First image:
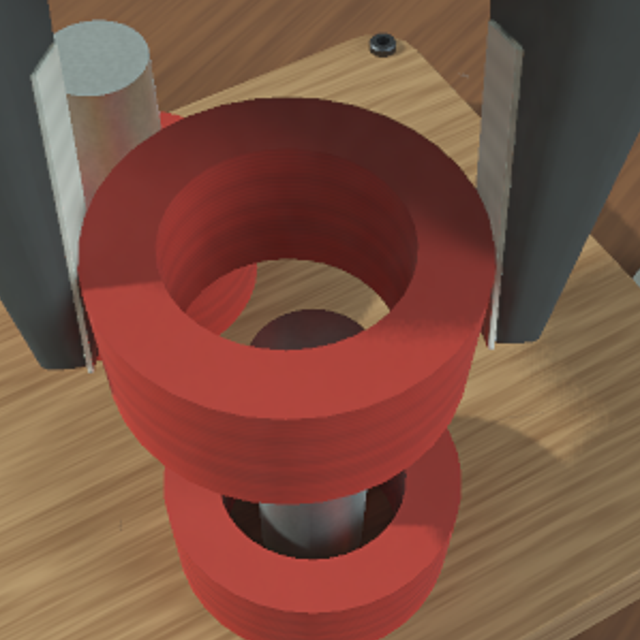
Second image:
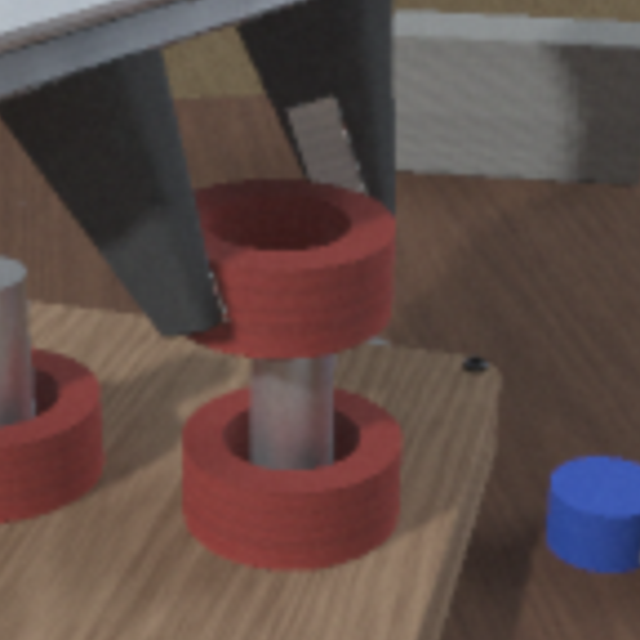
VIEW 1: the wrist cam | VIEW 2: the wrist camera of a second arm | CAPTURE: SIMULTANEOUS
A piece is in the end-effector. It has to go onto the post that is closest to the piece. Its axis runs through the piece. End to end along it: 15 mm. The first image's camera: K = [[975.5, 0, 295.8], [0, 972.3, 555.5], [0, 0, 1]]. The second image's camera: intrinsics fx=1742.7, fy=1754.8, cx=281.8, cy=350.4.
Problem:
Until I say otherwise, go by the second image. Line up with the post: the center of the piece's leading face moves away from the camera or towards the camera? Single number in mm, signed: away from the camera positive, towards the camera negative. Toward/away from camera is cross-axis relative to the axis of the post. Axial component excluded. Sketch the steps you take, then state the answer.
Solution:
The second image: lower end at [276, 307], post at [293, 310]
The first image: lower end at [287, 347], post at [313, 362]
Let g be the gap along the axis, d the offset away from the second image's camera, and s the offset to the right in the second image
s ≈ -2.7 mm
In the second image it looks 0.4 mm out along the axis: 0.9 g + 0.43 d = 0.4
In the first image it looks -2.7 mm across the axis (right is positive): 0.71 d + 0.71 s = -2.7
Solving: g = 1.0 mm, d = -1.1 mm
Answer: 1.1
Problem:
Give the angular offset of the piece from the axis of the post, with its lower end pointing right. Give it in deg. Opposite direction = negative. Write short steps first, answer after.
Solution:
Lower end at [276, 307]
10 mm back along its center line: [277, 252]
If it were straight, that would be at [276, 252]
The difference has a component of 0.9 px right
At about 6.11 px/mm, that's 0.9 / 6.11 = 0.1 mm
Its top leans asin(0.1 / 10) = 1° that way, so its lower end points left
Answer: -1
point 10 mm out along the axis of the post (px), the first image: [313, 299]
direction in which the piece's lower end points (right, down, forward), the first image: [0.00, 0.42, 0.91]
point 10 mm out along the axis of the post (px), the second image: [293, 255]
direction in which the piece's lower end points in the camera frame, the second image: [-0.02, 0.89, 0.45]
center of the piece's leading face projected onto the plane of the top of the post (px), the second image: [276, 313]
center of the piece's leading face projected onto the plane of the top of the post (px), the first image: [288, 352]
